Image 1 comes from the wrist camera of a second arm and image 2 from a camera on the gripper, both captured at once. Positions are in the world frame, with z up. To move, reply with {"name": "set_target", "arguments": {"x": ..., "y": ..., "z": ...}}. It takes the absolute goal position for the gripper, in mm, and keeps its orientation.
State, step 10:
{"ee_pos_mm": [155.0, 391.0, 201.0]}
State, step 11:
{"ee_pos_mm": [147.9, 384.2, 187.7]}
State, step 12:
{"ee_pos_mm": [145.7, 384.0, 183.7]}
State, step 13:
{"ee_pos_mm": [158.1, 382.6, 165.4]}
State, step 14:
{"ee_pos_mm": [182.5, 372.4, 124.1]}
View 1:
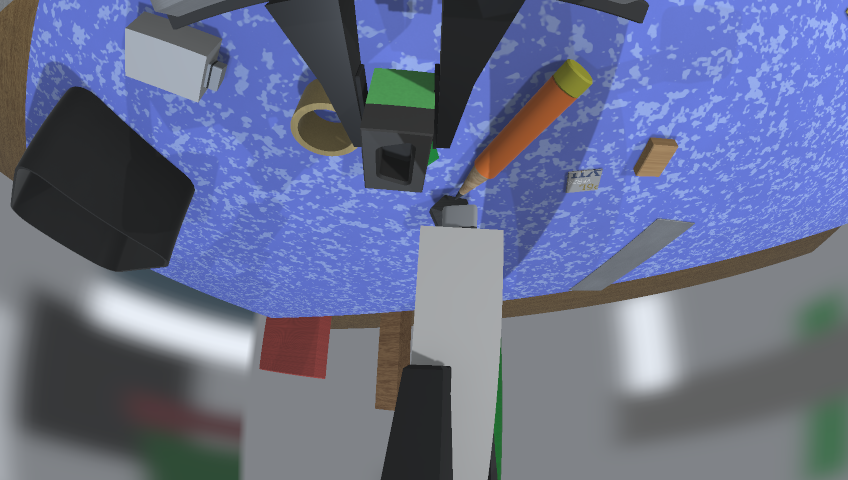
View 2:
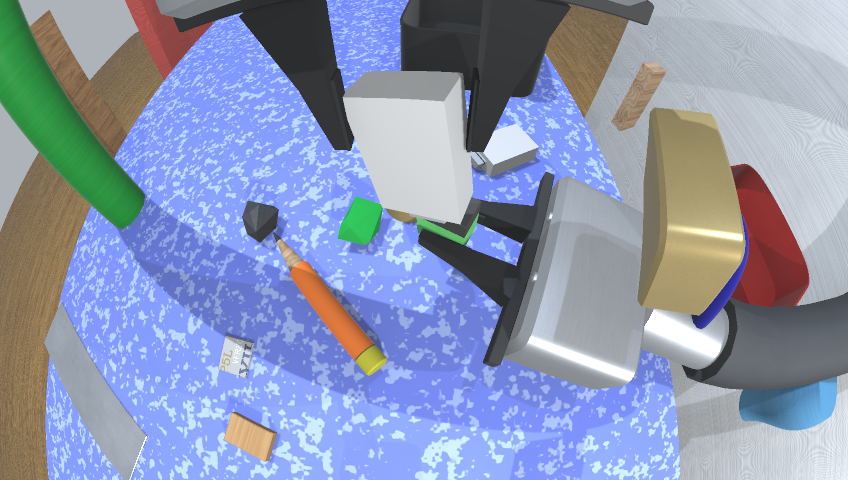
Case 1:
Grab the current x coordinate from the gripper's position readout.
182.5 mm

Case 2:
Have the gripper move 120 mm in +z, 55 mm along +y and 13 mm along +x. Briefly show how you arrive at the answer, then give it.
Now at [182.5, 372.4, 124.1]
Move by [13.0, 55.0, 120.0]
x: 182.5 + 13.0 = 195.5
y: 372.4 + 55.0 = 427.4
z: 124.1 + 120.0 = 244.1
Answer: {"name": "set_target", "arguments": {"x": 195.5, "y": 427.4, "z": 244.1}}

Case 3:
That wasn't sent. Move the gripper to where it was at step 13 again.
{"name": "set_target", "arguments": {"x": 158.1, "y": 382.6, "z": 165.4}}
